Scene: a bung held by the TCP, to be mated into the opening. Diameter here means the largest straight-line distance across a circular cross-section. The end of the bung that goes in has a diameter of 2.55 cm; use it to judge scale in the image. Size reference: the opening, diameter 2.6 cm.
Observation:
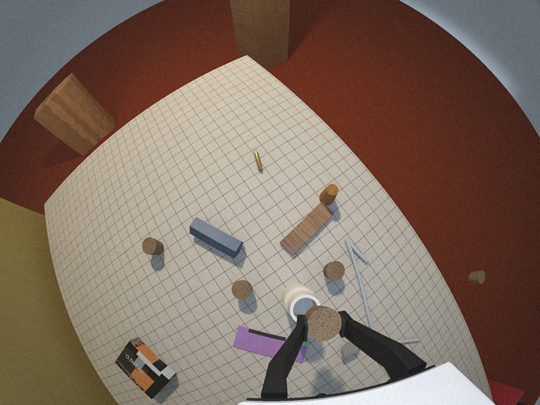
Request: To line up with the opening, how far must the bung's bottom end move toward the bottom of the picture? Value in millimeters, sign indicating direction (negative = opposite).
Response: -0.5

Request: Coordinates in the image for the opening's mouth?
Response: [305, 309]

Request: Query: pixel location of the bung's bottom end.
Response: [317, 317]

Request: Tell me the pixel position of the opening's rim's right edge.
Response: [317, 308]

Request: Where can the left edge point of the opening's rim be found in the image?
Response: [293, 310]

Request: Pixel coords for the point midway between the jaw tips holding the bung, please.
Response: [321, 321]

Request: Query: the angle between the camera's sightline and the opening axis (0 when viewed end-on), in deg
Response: 14°

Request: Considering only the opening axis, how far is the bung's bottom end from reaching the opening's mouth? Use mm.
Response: Unclear when looking along the axis: probably 17 to 41 mm. A look from the side would settle it.

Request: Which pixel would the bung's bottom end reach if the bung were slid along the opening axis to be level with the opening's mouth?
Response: [310, 309]
